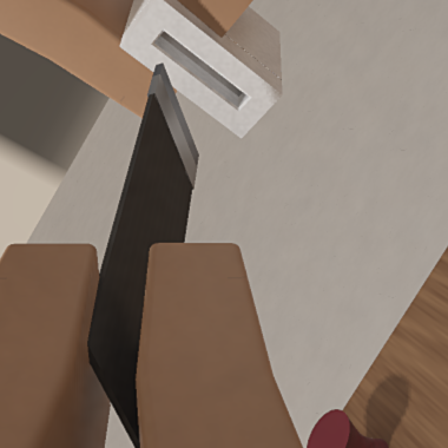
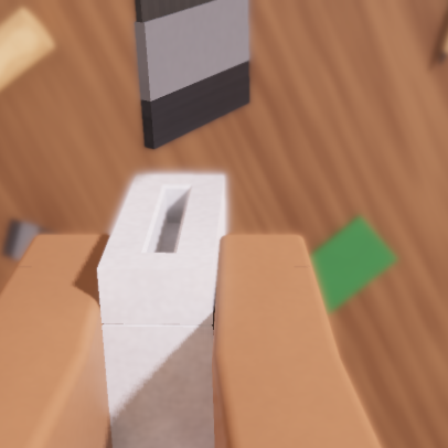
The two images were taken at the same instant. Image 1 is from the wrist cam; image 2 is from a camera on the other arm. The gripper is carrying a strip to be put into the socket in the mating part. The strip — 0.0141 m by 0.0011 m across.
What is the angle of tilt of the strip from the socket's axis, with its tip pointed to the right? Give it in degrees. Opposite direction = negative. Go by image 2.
+1
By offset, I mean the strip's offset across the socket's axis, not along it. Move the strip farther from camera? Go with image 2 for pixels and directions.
Yes
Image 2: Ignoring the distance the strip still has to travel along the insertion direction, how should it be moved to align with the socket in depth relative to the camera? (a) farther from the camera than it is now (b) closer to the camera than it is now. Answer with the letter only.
a
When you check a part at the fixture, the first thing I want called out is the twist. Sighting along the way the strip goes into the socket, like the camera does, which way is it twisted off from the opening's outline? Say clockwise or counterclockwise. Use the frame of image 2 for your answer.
clockwise
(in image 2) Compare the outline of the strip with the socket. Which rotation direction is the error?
Clockwise
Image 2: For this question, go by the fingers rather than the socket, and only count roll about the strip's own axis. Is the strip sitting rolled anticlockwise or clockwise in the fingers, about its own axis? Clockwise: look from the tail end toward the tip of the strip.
anticlockwise
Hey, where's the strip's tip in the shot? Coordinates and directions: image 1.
(178, 111)
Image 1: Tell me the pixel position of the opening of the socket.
(202, 71)
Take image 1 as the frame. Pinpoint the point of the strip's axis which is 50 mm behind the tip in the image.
(131, 338)
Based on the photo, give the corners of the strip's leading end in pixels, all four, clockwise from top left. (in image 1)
(155, 64), (163, 62), (199, 154), (192, 156)
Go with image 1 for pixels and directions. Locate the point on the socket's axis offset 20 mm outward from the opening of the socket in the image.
(194, 137)
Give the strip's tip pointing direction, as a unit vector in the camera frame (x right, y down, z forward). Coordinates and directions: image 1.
[0.04, -0.57, 0.82]
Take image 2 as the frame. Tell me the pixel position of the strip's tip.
(200, 124)
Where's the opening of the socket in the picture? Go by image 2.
(168, 215)
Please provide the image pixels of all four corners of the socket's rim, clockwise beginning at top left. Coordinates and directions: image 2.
(165, 185), (188, 185), (173, 251), (145, 251)
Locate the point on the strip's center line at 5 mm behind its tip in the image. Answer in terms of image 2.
(197, 66)
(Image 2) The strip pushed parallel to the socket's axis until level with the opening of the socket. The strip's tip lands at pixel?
(203, 220)
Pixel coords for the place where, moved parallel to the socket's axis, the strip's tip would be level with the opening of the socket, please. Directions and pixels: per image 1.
(182, 82)
